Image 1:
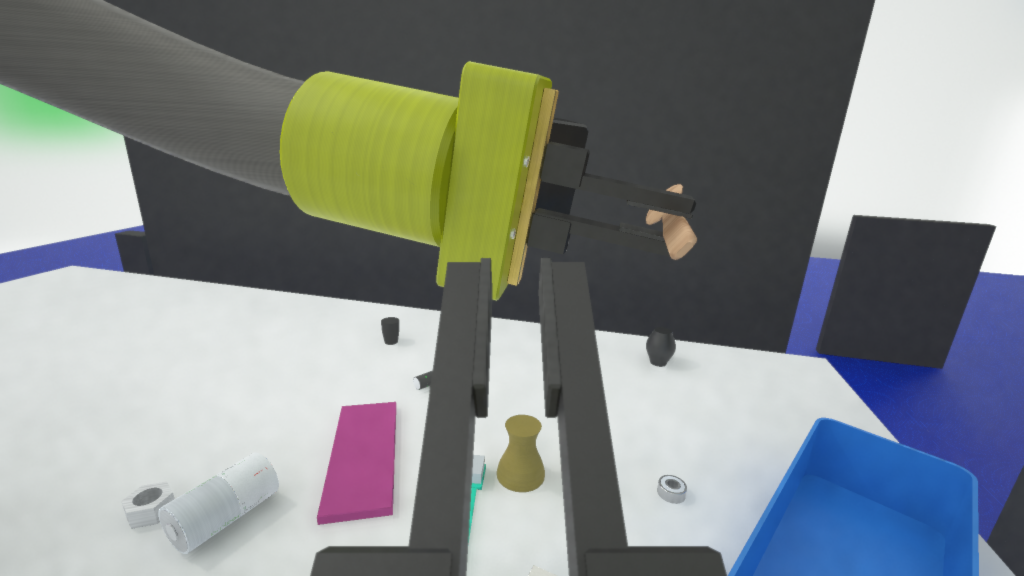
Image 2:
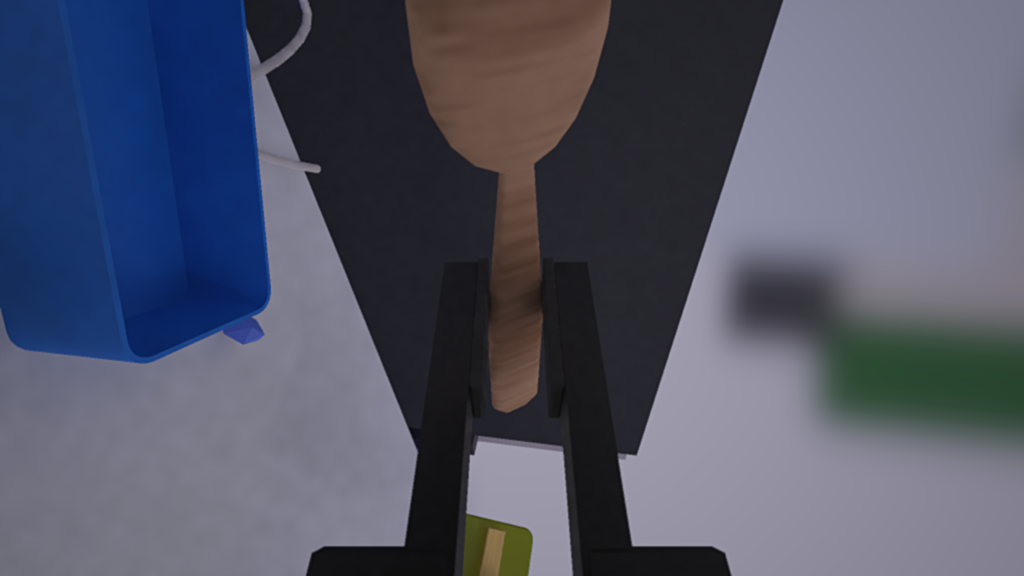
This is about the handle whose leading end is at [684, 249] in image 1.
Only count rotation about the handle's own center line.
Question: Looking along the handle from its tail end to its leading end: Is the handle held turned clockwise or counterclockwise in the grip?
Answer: Counterclockwise
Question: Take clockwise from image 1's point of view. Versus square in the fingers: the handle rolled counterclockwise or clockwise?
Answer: Clockwise
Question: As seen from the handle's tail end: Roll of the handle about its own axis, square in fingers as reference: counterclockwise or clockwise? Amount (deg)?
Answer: Counterclockwise, 27°
